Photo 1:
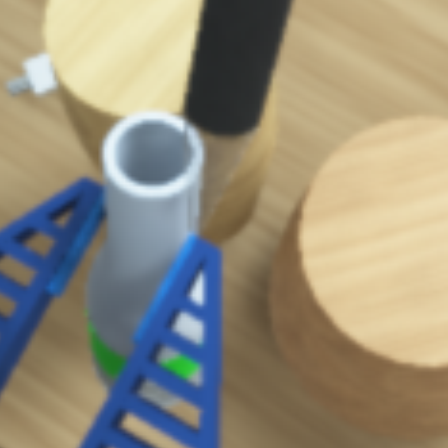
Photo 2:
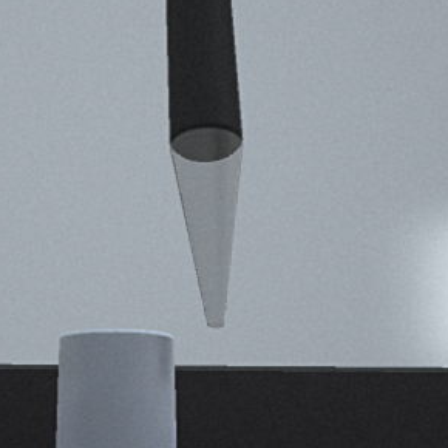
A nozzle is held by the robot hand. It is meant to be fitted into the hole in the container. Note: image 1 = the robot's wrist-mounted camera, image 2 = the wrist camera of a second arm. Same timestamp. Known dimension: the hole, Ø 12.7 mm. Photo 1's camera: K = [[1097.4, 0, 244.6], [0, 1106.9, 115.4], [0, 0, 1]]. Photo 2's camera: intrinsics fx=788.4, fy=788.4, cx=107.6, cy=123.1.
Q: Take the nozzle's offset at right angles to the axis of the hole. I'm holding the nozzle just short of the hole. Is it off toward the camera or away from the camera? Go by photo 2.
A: It's off toward the camera.
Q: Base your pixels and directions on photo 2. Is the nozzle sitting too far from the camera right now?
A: No
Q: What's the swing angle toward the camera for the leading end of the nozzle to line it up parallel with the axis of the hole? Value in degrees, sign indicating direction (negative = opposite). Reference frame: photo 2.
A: -10.0
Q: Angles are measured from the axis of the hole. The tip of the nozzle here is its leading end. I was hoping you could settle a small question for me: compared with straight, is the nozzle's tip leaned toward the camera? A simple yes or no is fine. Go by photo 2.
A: Yes
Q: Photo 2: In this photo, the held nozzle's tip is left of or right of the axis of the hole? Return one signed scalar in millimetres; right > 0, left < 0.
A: 13.3
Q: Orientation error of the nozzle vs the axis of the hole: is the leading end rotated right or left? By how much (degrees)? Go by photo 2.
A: Left, 0.2°
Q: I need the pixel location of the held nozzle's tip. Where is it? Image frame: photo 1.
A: (195, 230)
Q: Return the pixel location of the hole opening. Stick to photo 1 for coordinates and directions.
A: (153, 152)
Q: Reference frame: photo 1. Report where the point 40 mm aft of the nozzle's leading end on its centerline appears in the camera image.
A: (238, 40)
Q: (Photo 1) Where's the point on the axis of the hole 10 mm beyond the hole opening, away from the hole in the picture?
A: (153, 117)
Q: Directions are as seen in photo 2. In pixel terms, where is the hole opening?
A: (116, 336)
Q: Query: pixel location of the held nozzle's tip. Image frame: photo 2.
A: (215, 325)
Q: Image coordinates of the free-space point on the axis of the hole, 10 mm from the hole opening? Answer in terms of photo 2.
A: (116, 265)
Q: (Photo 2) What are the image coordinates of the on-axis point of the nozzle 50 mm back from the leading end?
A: (199, 24)
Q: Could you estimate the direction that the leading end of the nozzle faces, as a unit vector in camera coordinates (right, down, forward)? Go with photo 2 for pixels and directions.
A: [-0.02, 0.85, -0.53]
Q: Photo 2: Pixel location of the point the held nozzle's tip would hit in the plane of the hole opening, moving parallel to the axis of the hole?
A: (215, 328)
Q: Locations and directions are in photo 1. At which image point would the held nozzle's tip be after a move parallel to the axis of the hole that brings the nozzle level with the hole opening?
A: (195, 231)
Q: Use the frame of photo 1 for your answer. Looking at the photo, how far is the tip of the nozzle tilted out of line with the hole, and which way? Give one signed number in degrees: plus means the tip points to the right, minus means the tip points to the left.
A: -5.5°
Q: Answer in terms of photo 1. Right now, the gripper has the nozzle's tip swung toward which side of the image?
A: Left
